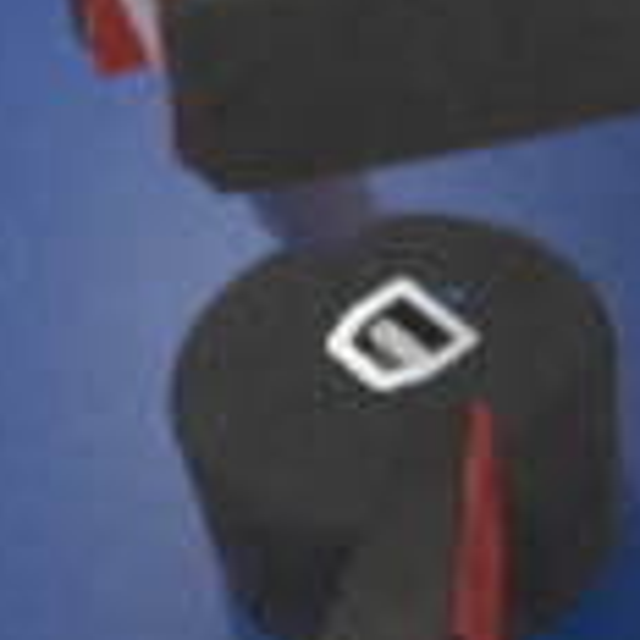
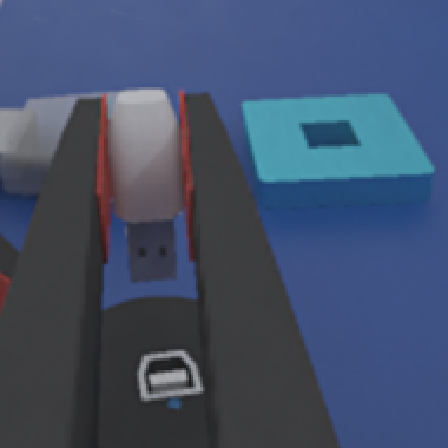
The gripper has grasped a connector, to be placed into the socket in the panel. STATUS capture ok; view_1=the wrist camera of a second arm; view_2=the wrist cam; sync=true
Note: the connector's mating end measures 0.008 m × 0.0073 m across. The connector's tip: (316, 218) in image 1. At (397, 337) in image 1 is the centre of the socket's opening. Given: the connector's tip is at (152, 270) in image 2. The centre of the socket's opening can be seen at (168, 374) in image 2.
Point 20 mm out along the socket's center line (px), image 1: (366, 164)
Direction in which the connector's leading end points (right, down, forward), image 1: [0.20, 0.61, 0.77]
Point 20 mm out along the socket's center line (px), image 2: (161, 285)
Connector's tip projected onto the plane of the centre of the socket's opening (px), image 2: (158, 350)
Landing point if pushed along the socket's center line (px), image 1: (351, 377)

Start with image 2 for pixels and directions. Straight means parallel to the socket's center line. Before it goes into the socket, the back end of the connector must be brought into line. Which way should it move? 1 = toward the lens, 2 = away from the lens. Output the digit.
1

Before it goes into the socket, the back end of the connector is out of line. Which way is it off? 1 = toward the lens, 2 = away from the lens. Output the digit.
2

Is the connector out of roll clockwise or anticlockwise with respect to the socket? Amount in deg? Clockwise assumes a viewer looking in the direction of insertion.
Clockwise, 2.6°

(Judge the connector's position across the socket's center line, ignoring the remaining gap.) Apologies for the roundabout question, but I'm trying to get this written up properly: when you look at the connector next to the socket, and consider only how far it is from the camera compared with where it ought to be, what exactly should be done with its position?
Move it closer to the camera
